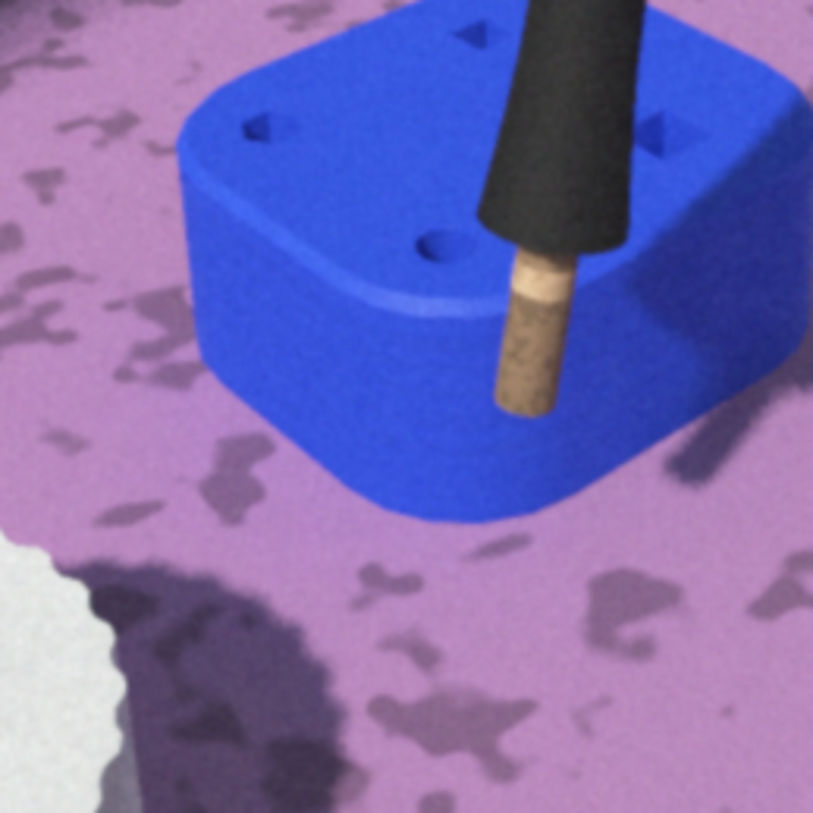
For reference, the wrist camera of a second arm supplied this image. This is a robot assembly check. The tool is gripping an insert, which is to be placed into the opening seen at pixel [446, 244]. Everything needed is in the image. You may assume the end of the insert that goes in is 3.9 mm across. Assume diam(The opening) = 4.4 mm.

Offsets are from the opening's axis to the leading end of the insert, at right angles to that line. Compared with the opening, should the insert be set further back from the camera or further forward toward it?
Further back
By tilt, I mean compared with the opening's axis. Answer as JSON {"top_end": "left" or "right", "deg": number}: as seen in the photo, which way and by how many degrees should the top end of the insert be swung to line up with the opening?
{"top_end": "left", "deg": 10}
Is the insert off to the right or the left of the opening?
It's off to the right.
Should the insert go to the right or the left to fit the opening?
It should go to the left.
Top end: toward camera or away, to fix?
toward
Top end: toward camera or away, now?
away
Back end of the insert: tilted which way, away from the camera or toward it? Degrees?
Away from the camera, 11°
